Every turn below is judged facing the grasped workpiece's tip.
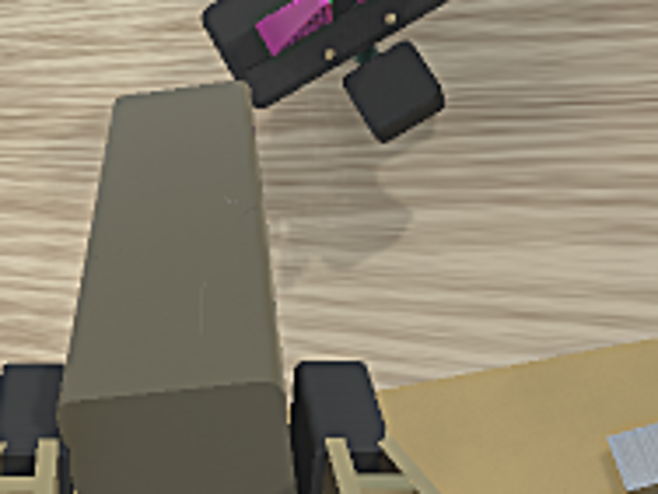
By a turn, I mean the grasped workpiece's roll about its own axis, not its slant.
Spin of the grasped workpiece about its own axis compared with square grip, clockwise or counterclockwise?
Clockwise
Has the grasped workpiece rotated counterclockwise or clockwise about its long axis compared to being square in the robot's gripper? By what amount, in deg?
Clockwise, 10 deg
